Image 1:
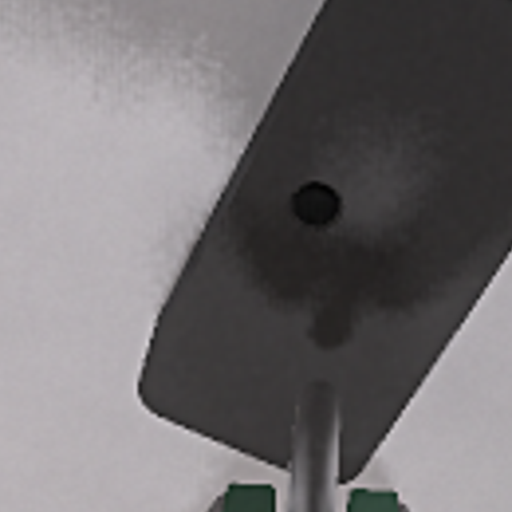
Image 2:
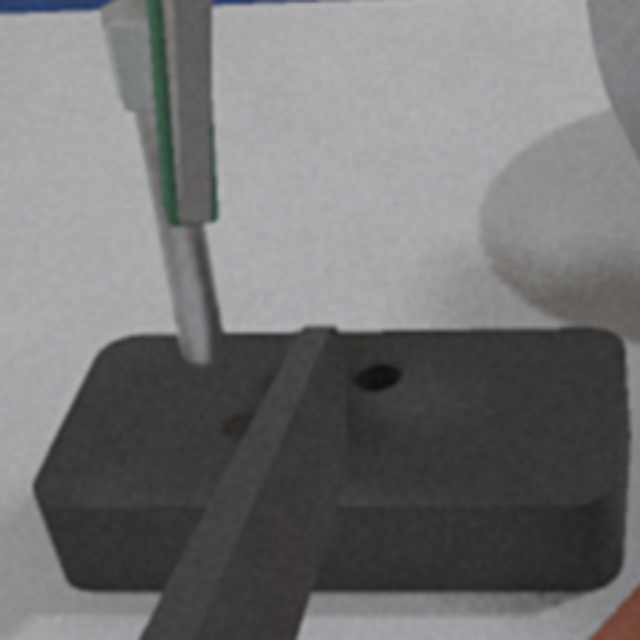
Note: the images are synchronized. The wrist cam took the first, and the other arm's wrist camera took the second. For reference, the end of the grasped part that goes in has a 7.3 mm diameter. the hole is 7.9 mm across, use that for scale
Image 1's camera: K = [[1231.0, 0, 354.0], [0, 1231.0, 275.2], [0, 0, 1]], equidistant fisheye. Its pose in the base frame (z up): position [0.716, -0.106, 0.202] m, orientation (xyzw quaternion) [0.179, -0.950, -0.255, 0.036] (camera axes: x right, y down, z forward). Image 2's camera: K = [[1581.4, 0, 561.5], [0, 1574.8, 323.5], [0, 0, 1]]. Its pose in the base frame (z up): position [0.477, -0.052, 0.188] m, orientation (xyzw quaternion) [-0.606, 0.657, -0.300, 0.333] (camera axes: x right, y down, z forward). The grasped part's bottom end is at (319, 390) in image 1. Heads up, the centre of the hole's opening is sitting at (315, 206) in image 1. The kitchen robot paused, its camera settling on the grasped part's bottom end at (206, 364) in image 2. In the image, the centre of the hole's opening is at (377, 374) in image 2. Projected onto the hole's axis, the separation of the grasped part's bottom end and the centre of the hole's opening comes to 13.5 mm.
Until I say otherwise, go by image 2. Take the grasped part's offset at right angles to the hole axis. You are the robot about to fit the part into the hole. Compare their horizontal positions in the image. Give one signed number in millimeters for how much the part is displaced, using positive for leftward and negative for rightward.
+27.1 mm
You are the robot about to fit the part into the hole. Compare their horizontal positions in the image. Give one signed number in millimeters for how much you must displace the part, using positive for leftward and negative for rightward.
-27.1 mm
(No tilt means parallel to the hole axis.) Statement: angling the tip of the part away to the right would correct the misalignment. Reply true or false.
true
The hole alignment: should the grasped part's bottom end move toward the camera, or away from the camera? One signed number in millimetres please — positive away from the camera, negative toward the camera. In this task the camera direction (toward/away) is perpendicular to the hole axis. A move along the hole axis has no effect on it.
4.8
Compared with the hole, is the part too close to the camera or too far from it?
Too close
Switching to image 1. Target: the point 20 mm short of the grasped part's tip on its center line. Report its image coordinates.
(314, 458)
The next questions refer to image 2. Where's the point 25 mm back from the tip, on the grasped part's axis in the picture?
(182, 235)
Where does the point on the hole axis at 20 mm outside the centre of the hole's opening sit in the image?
(360, 281)
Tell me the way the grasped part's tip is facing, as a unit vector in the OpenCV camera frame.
[0.01, 0.81, 0.59]
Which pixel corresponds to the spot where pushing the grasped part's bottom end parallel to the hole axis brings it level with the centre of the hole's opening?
(223, 427)
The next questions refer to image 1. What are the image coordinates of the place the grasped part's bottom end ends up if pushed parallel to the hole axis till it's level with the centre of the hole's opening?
(323, 346)
